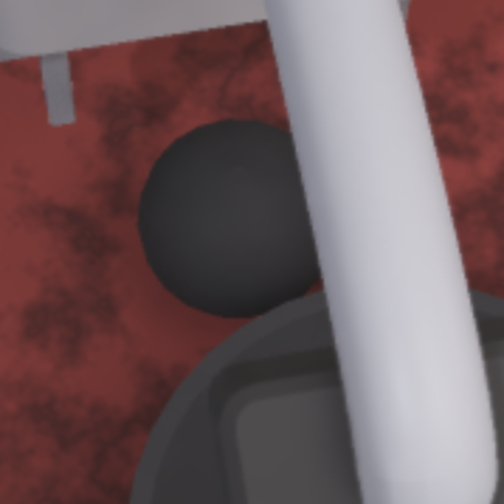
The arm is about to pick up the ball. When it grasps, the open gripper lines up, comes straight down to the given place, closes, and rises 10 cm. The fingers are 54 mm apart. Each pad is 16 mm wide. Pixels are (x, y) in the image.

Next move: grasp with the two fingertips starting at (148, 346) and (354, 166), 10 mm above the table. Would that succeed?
Yes
